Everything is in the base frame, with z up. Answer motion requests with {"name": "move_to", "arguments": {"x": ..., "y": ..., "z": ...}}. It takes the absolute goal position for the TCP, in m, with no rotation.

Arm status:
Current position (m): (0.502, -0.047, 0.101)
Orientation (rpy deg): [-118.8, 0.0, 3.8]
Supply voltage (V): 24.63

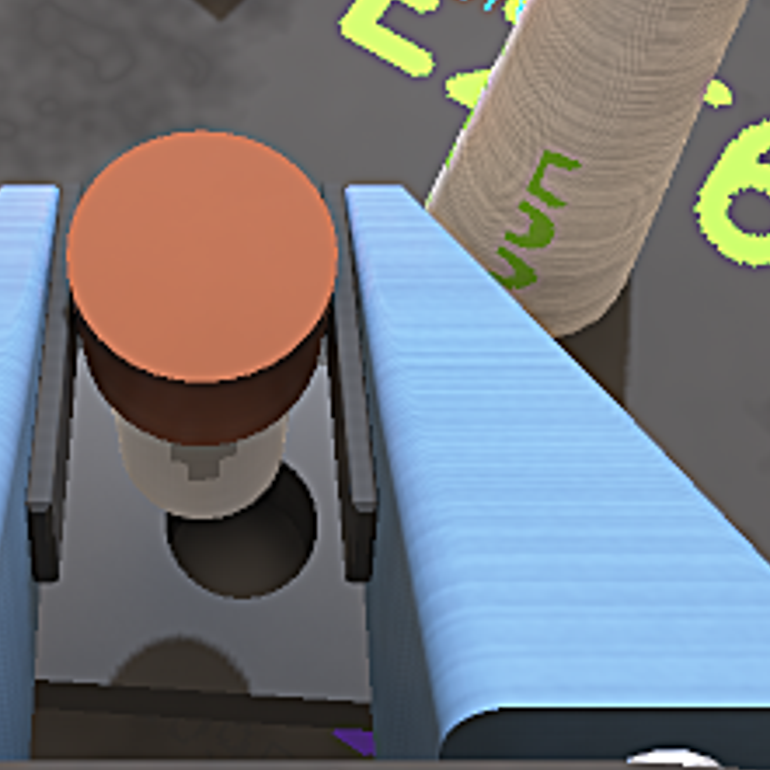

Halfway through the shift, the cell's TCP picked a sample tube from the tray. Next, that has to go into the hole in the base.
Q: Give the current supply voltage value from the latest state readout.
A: 24.63 V
